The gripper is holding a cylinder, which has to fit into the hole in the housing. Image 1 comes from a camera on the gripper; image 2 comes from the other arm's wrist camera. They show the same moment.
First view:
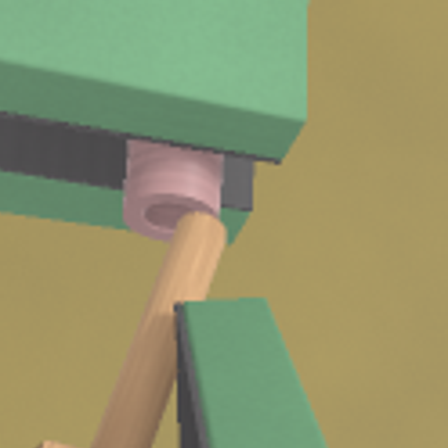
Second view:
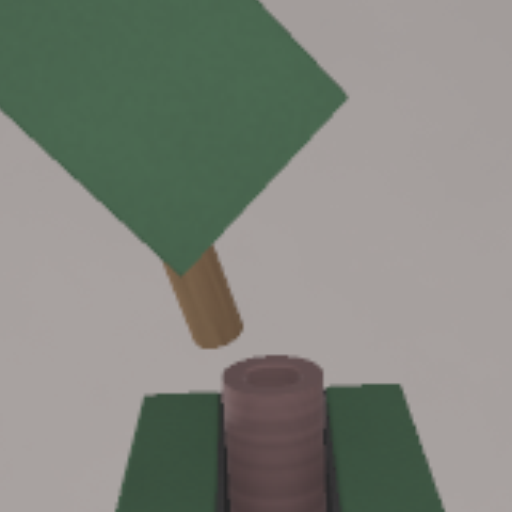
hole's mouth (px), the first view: (170, 218)

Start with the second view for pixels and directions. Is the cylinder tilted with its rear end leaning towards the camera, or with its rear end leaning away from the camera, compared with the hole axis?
towards

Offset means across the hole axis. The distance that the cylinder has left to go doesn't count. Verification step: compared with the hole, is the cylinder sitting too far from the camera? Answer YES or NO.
YES

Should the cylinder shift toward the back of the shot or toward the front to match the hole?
Toward the front
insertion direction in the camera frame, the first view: [0.07, -0.91, 0.42]
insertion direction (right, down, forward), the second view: [0.02, 0.90, 0.43]
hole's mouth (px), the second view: (272, 374)
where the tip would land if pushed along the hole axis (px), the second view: (220, 368)
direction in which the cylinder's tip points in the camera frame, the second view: [0.24, 0.73, 0.64]

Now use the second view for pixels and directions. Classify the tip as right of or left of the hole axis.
left
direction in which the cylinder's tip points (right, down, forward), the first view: [0.25, -0.71, 0.66]
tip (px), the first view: (201, 231)
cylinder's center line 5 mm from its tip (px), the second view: (202, 292)
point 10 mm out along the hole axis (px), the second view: (268, 278)
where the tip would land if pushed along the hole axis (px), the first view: (204, 198)
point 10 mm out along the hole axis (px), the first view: (163, 303)
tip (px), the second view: (218, 332)

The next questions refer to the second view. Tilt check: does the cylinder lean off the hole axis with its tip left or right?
right
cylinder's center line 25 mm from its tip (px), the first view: (135, 408)

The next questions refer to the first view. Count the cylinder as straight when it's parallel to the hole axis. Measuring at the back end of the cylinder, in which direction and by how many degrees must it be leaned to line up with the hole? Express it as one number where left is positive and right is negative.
-11°

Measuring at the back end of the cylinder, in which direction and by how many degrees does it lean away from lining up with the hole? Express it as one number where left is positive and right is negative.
+11°

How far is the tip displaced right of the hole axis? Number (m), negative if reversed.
0.0033

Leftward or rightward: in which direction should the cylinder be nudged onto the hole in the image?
Leftward

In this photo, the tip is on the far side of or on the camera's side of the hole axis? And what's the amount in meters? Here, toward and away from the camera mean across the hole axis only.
camera's side, 0.0046 m

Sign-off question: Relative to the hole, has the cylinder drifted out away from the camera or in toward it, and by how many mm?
In toward the camera, 4.6 mm
